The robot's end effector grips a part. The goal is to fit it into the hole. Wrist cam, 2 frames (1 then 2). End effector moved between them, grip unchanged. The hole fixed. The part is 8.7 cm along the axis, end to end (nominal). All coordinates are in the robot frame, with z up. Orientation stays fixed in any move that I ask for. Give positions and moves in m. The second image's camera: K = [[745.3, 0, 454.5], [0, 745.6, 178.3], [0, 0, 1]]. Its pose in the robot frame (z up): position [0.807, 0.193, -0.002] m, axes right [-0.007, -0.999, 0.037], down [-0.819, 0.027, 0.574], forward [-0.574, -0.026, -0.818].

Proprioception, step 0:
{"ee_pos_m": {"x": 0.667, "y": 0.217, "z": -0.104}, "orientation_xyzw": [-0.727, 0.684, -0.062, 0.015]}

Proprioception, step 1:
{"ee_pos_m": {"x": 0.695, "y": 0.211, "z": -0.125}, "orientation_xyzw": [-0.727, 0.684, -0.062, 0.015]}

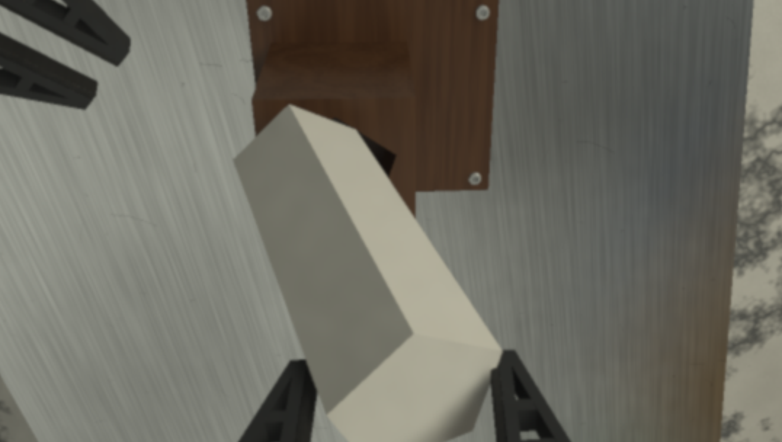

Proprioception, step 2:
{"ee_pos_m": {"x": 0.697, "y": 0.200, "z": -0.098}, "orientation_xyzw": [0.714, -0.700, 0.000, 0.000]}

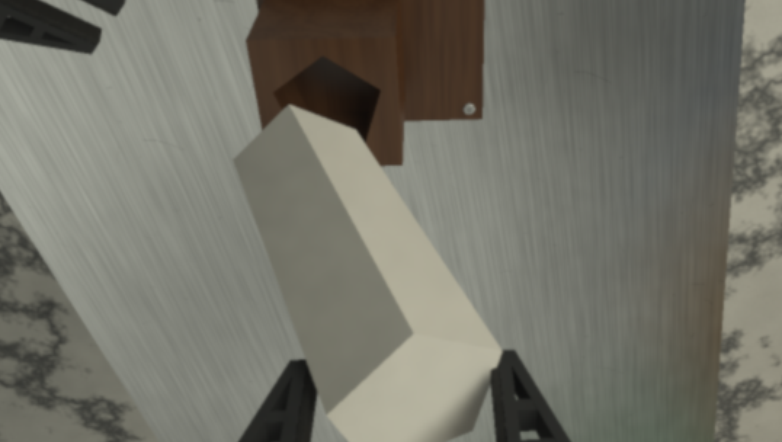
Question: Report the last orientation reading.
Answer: [0.714, -0.700, 0.000, 0.000]
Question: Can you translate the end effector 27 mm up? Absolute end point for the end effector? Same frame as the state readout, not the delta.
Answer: {"x": 0.697, "y": 0.200, "z": -0.071}
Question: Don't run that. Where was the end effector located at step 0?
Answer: {"x": 0.667, "y": 0.217, "z": -0.104}
